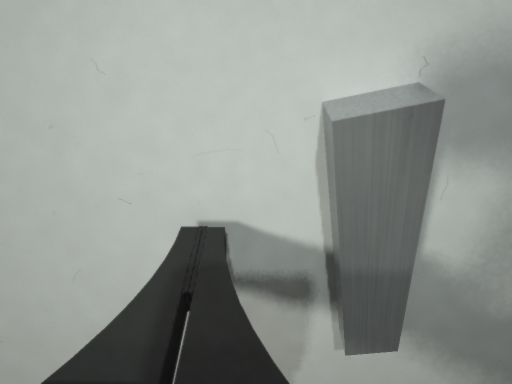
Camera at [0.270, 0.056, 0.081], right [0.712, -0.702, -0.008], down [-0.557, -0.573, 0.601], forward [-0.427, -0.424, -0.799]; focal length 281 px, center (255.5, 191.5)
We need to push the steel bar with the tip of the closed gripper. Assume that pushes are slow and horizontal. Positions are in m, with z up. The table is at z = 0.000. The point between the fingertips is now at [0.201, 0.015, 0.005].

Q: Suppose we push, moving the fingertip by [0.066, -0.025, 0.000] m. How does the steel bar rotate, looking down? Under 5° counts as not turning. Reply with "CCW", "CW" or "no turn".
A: CW

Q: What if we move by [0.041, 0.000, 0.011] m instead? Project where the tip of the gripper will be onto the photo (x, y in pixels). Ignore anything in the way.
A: [287, 194]
